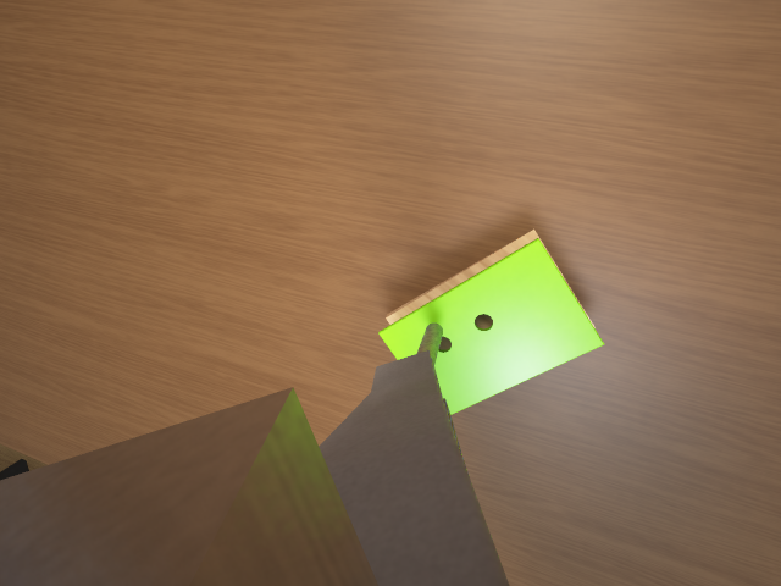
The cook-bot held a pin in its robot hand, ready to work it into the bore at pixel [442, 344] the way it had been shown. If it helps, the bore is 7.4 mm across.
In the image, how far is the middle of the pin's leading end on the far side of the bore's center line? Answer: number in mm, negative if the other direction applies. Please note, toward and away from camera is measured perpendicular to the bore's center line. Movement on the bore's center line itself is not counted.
-7.6

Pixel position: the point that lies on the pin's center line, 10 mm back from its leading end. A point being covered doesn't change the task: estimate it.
[431, 340]

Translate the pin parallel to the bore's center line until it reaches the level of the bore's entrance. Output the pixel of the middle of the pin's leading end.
[436, 325]

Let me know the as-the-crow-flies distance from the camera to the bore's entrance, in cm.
16.9 cm

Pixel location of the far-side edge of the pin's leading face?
[432, 336]

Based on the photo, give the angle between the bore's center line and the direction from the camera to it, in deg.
25

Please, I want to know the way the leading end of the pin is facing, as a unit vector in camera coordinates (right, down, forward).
[0.22, -0.29, 0.93]

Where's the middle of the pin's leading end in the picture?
[434, 330]

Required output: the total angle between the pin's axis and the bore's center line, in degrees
0
